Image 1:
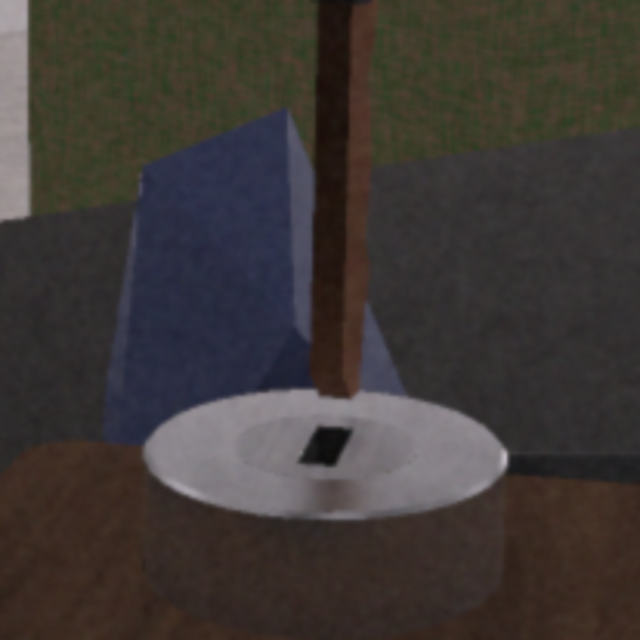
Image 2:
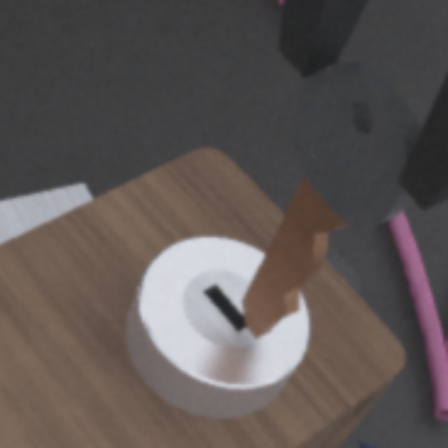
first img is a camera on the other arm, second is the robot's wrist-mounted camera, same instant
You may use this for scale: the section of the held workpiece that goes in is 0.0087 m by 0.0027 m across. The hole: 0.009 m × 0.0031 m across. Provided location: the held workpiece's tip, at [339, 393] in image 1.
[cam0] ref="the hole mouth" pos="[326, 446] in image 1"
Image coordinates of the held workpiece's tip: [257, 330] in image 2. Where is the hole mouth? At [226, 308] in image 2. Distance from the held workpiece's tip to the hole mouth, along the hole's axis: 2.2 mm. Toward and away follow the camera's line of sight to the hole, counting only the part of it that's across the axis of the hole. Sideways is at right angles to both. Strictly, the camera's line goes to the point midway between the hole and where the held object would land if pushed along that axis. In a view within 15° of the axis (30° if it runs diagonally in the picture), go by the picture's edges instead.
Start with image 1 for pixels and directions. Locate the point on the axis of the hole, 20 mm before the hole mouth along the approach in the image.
[332, 201]

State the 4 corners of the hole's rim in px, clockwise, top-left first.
[317, 426], [354, 428], [335, 467], [296, 464]

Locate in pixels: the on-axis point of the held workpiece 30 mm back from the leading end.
[348, 32]

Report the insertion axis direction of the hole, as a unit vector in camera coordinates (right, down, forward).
[-0.03, 0.98, 0.19]

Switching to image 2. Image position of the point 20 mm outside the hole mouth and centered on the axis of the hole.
[265, 229]

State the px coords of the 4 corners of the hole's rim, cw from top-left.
[202, 291], [215, 283], [251, 324], [237, 333]

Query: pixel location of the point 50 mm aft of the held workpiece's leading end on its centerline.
[378, 102]

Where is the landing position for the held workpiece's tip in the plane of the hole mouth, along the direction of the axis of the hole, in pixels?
[253, 337]

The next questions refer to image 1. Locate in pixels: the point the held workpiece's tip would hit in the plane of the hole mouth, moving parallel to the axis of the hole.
[338, 419]

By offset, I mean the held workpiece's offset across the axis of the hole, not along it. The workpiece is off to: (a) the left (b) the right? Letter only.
b

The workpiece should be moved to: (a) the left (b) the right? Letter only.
a

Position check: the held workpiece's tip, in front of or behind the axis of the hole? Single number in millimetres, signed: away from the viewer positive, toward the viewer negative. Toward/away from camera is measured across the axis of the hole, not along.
6

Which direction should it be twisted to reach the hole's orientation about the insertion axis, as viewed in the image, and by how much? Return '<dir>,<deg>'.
counterclockwise,5
